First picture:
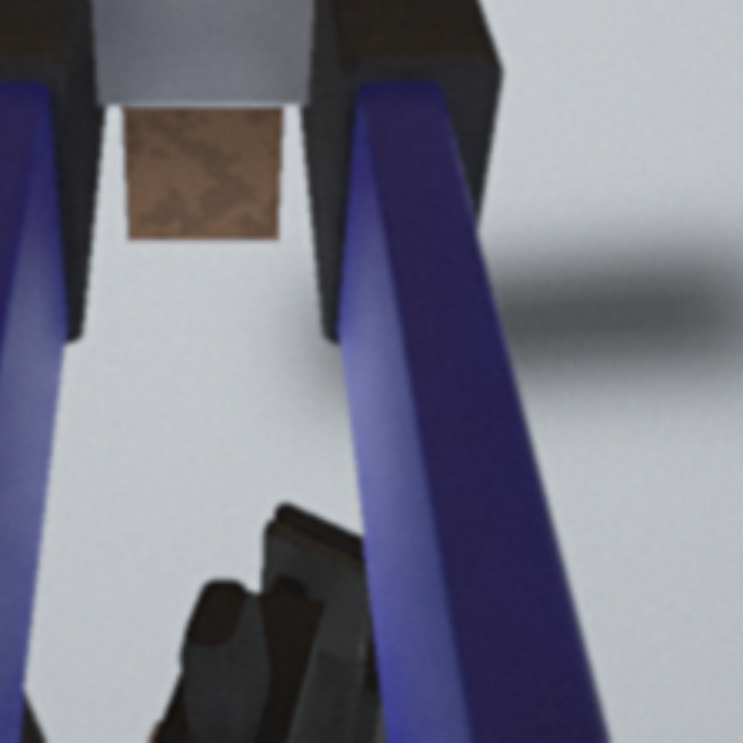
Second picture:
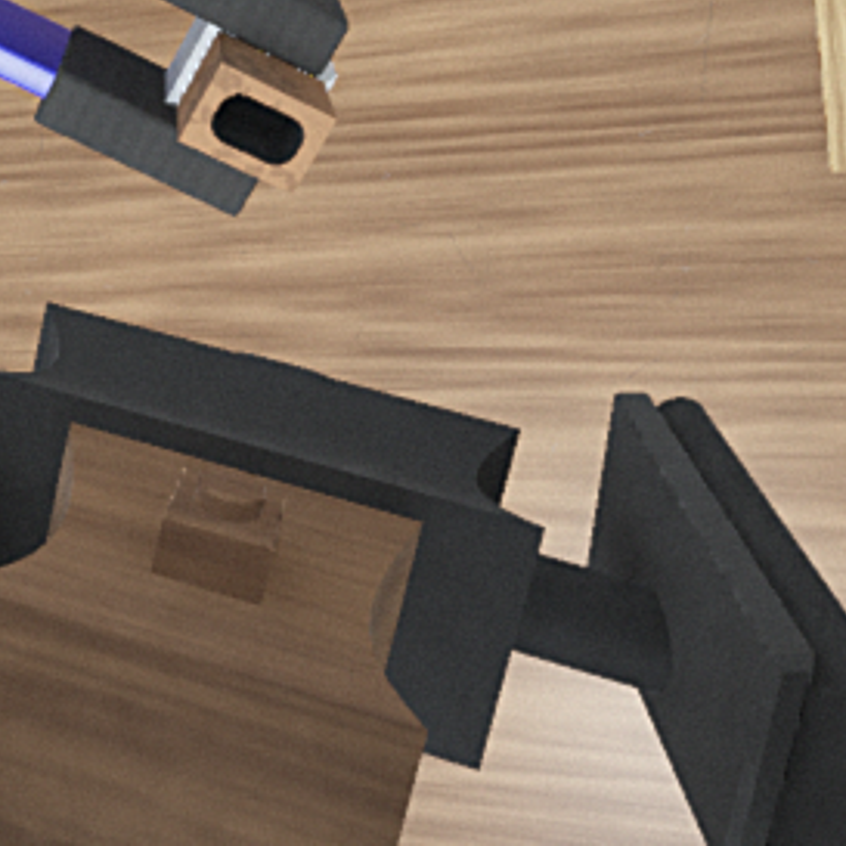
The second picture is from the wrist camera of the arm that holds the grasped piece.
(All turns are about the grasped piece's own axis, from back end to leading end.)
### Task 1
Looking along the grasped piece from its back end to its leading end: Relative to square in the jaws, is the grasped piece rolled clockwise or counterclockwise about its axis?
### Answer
clockwise
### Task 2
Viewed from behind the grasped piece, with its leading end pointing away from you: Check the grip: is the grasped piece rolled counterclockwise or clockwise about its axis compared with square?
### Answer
clockwise
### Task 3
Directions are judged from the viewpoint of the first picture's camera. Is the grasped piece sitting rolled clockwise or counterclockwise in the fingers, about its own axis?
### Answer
counterclockwise
